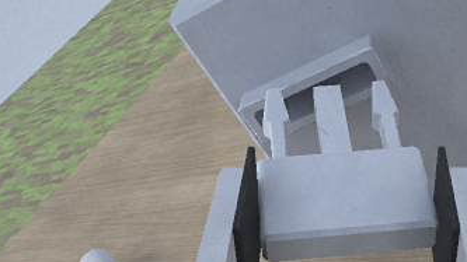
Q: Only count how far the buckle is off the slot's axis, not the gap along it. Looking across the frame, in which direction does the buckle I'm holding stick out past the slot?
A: To the right.
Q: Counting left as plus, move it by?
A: 3 mm
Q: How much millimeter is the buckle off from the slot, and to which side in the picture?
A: 3 mm to the right
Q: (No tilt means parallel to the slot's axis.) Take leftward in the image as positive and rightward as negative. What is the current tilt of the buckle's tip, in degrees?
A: 10.4°
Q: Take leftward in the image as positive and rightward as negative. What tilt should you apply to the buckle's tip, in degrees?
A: -10.4°
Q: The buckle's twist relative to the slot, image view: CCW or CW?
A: CW
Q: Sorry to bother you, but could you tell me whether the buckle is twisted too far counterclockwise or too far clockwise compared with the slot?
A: Clockwise
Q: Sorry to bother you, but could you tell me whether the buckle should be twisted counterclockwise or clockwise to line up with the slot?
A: Counterclockwise
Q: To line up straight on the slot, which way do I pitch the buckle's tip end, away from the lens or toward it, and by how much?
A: Away from the lens, 7.8°
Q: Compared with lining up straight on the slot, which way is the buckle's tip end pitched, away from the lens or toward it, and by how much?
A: Toward the lens, 7.8°
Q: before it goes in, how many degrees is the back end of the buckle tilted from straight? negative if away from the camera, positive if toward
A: -7.8°
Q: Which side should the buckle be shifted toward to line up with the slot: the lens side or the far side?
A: the far side
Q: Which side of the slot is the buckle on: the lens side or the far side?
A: the lens side
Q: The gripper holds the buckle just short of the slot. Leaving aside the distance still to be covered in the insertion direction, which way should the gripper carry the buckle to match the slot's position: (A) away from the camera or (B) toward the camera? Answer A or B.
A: A
